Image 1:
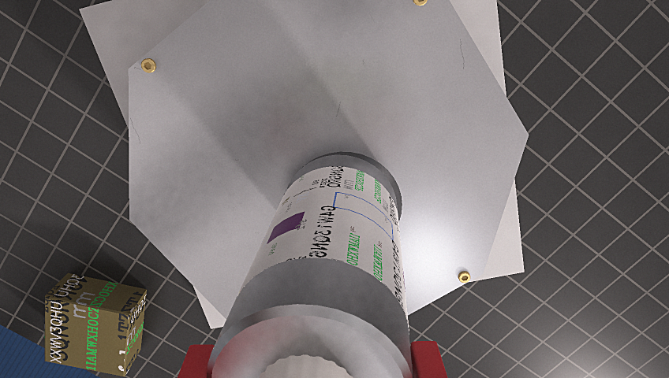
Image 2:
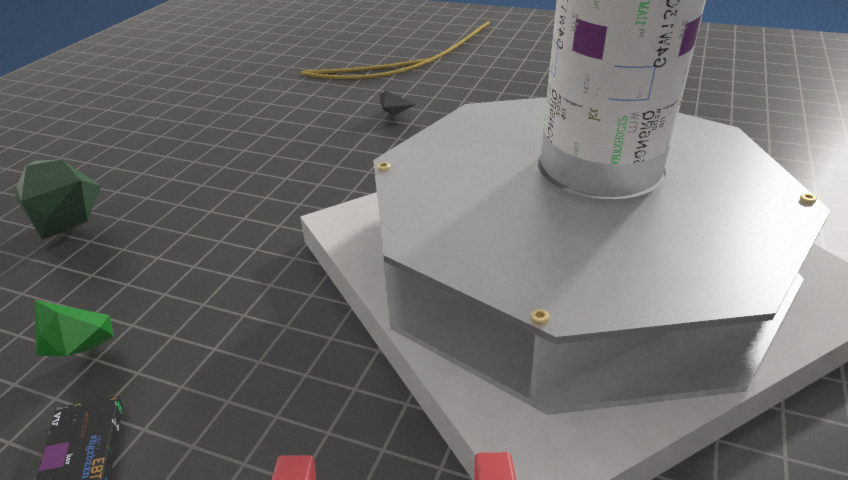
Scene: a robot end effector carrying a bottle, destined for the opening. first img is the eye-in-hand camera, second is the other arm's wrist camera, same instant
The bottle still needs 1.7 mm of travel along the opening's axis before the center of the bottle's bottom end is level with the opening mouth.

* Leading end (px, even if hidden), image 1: [340, 206]
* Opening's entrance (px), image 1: [343, 207]
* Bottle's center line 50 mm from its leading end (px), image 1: [332, 254]
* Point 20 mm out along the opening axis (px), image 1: [343, 224]
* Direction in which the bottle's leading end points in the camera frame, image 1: [0.08, -0.38, 0.92]
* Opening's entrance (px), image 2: [600, 165]
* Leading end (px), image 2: [600, 164]
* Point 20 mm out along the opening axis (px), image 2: [605, 129]
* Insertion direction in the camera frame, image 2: [0.04, 0.81, 0.59]
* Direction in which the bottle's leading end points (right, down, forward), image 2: [0.02, 0.77, 0.64]
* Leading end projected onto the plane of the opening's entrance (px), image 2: [600, 167]
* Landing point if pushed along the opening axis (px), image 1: [340, 205]
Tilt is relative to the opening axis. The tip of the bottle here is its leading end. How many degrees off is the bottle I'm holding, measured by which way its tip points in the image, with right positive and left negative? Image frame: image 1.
3°
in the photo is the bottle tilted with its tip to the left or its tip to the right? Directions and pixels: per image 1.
right
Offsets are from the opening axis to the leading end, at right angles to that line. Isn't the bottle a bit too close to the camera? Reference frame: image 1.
Yes
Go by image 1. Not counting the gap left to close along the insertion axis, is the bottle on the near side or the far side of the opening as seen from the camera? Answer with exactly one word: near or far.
near
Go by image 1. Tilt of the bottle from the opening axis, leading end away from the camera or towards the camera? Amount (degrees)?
0°
